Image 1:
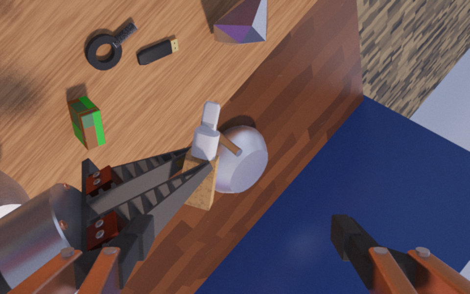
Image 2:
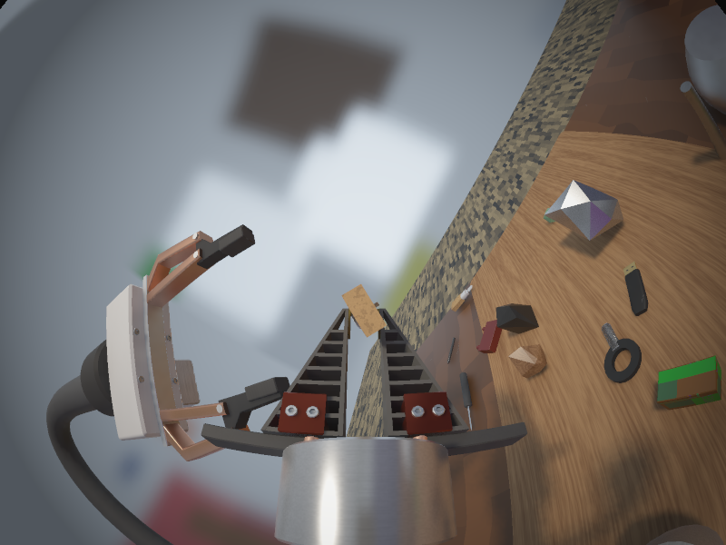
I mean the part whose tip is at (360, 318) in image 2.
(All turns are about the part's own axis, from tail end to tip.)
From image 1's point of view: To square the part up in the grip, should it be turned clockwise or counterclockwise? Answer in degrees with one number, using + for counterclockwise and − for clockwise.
31
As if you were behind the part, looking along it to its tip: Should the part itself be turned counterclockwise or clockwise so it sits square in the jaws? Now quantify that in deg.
Clockwise, 31°
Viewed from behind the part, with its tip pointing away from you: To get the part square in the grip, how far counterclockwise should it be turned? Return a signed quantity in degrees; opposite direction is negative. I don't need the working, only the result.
-31
